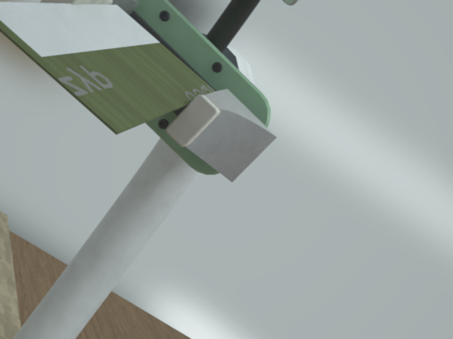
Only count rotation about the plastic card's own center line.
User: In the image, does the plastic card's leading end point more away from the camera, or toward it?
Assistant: Toward
